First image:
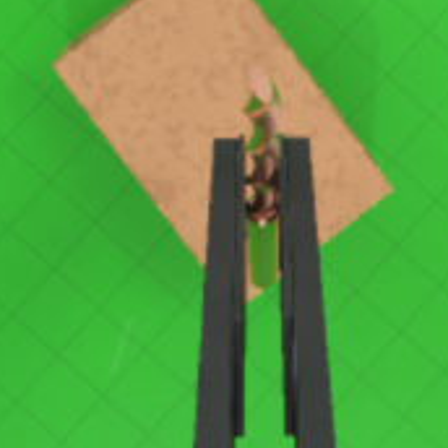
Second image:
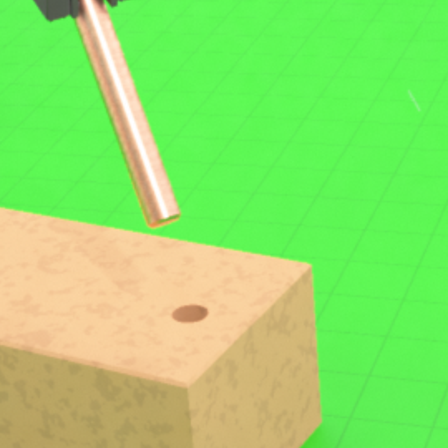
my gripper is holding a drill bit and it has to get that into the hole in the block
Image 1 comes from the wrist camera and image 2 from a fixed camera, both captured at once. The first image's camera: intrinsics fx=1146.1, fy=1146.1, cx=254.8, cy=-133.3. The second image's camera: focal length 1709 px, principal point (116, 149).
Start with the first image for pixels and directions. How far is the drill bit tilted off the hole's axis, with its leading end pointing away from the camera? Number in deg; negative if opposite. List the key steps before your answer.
Leading end at (262, 275)
50 mm back along its center line: (261, 151)
If it were straight, that would be at (290, 434)
The difference has a component of 253.5 px towards the camera
At about 9.09 px/mm, that's 253.5 / 9.09 = 27.9 mm
Its tail end leans asin(27.9 / 50) = 34° that way, so its leading end points away from the camera
=> 34
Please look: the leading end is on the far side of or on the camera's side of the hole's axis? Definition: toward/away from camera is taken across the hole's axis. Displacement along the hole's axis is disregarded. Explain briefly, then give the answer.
The first image: leading end at (262, 275), hole at (279, 216)
The second image: leading end at (165, 223), hole at (190, 313)
Let g be the gap along the axis, d the offset away from the first image's camera, and s the offset to the right in the first image
s ≈ -4.4 mm
In the first image it looks 7.4 mm out along the axis: 0.28 g + 0.96 d + 0.04 s = 7.4
In the second image it looks 10.8 mm out along the axis: 0.88 g - 0.4 d + 0.26 s = 10.8
Solving: g = 15.2 mm, d = 3.5 mm
=> Far side
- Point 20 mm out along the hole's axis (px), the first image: (289, 256)
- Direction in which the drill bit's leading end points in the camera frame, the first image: [0.01, 0.57, 0.82]
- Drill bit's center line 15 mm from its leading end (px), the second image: (122, 104)
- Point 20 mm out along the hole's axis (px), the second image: (175, 165)
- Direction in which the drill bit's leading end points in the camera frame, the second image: [0.33, 0.93, -0.15]
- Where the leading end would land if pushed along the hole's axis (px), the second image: (176, 336)
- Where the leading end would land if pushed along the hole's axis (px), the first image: (257, 243)
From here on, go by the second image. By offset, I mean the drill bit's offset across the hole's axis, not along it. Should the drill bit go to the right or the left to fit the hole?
It should go to the right.
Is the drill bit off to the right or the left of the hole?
It's off to the left.
